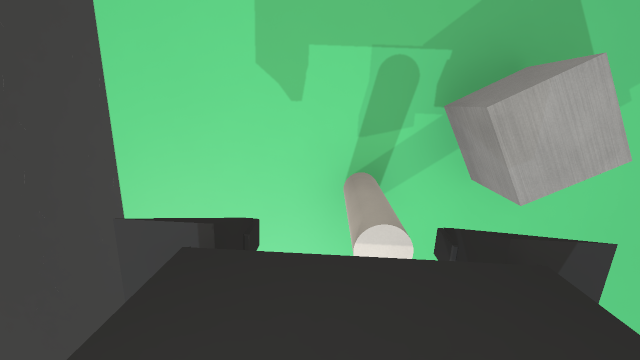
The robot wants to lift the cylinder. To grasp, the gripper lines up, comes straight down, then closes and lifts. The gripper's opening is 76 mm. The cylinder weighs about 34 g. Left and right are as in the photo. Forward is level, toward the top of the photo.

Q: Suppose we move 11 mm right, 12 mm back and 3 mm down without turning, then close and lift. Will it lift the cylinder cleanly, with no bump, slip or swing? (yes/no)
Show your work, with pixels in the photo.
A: Open fingertips: (287, 253) and (454, 262)
Their height above the table: 73 mm
Way in: clear.
The fingers overlap it by 15 mm from their tips.
Width at the pads: 20 mm
Once gripped, the pads press on it about 20° from head-on.
Weight: about 34 g
Center of mass: (368, 212), 9 mm horizontally from the middle of where it's gripped
The pads can hold that.
Answer: yes
